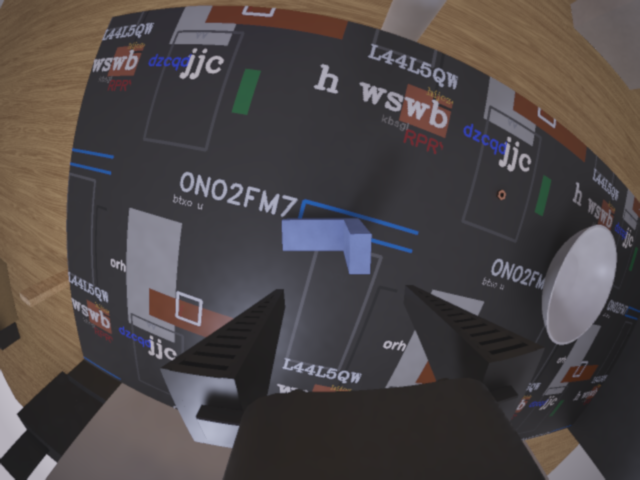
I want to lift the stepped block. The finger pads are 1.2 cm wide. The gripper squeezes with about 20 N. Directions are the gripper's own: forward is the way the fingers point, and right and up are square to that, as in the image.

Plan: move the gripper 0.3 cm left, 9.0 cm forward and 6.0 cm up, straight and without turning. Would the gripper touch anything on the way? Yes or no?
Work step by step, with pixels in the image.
Path of the gripper's tip: (345, 297) to (332, 183)
Height above the table: 11.9 cm to 2.8 cm
Nothing is in the way.
Answer: No

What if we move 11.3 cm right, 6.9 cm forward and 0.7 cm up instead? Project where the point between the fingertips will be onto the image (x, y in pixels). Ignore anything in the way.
(467, 247)

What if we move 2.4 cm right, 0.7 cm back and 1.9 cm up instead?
(392, 267)

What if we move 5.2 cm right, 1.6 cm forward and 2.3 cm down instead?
(420, 314)

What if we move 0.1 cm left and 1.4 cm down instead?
(343, 318)

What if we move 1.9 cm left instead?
(311, 298)

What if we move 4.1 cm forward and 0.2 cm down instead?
(341, 275)

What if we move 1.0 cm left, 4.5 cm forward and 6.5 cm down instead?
(328, 345)

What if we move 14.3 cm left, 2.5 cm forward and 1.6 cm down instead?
(155, 298)
